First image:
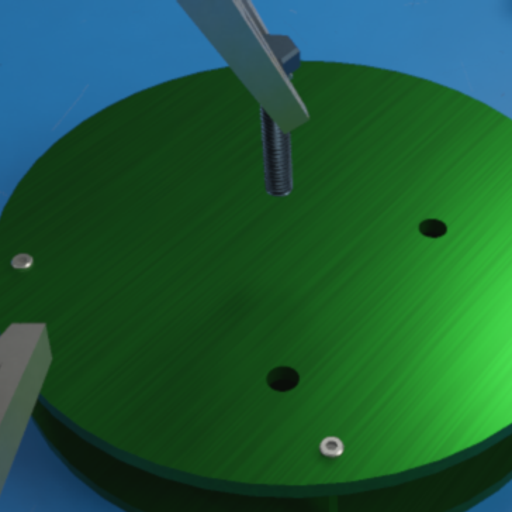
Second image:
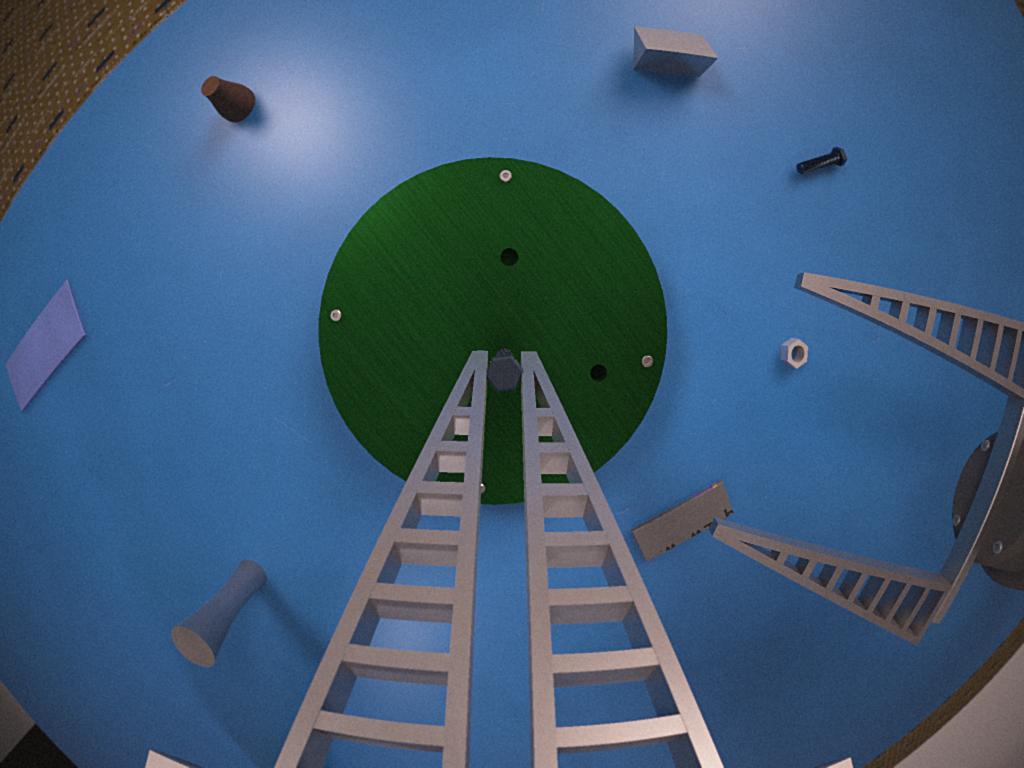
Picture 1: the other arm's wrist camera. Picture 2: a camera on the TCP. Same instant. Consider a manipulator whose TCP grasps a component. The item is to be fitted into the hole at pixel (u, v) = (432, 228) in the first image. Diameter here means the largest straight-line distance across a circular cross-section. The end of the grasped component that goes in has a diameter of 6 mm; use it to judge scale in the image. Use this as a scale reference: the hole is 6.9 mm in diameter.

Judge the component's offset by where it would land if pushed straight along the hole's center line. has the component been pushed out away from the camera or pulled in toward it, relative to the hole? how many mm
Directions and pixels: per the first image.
pulled in toward the camera, 9.3 mm

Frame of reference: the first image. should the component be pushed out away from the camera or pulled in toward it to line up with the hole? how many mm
pushed out away from the camera, 9.3 mm

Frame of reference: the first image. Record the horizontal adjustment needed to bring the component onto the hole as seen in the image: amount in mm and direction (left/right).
34.9 mm right

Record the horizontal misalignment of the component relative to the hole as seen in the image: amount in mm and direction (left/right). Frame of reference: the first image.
34.9 mm left
